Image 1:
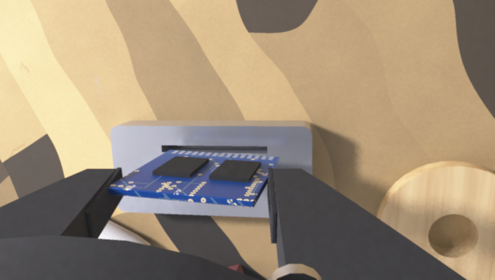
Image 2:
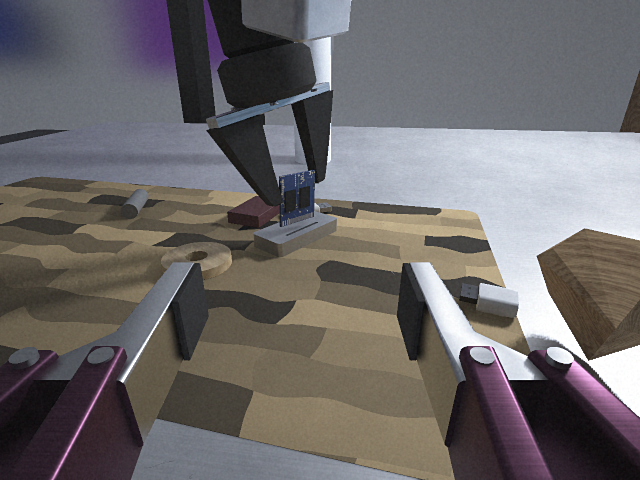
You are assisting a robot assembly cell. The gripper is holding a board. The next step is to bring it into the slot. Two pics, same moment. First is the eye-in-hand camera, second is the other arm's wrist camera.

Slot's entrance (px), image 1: (213, 149)
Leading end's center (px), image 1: (223, 155)
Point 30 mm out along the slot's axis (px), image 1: (181, 178)
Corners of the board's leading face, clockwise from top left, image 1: (169, 149), (279, 156), (279, 162), (170, 154)
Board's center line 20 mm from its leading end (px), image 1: (200, 176)
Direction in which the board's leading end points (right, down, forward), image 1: [0.21, -0.22, 0.95]
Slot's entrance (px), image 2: (302, 228)
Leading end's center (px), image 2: (297, 221)
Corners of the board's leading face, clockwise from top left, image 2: (279, 226), (312, 216), (314, 216), (281, 227)
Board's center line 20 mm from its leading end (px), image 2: (297, 194)
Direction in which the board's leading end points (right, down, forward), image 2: [-0.03, 0.92, 0.39]
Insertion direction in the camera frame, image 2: [0.00, 0.91, 0.42]
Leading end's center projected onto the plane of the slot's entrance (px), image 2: (297, 230)
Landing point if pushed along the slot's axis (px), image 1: (228, 150)
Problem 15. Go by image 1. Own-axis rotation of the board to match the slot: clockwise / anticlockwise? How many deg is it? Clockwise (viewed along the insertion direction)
2° anticlockwise
